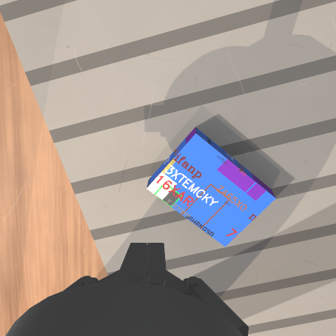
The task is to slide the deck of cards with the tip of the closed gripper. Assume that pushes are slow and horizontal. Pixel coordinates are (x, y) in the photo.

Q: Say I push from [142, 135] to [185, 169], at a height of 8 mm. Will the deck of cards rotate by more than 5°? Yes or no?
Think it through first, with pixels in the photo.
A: In the photo, it goes mostly right.
The center of mass is at [210, 188].
The push's line passes through the center of mass.
Pushing right, through the center of mass, slides it with almost no turn.
Answer: No
